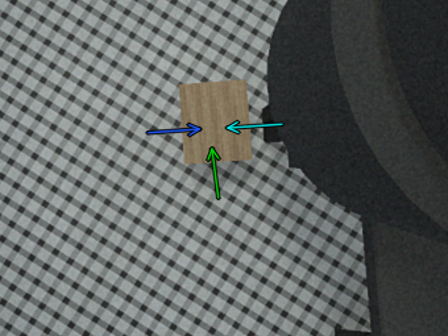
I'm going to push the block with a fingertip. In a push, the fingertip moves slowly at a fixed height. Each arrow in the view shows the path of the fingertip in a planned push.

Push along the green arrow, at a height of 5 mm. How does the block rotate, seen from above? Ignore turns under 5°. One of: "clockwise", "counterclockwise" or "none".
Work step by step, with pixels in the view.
The push goes from (218, 198) to (212, 148).
In the view, it goes mostly up.
The center of mass is at (211, 126).
The push's line passes through the center of mass.
Pushing up, through the center of mass, slides it with almost no turn.
Answer: none
